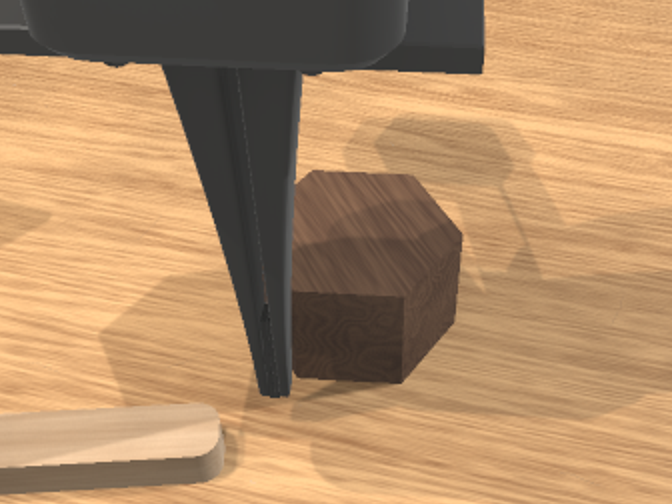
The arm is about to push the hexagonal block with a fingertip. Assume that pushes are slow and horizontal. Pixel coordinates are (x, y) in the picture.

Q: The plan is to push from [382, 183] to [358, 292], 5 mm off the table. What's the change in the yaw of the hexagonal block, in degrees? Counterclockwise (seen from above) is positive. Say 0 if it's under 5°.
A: 0

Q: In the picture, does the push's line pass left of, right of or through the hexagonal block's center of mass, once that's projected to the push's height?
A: Through it

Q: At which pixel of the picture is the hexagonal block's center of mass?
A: [356, 274]

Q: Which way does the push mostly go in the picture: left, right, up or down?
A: down
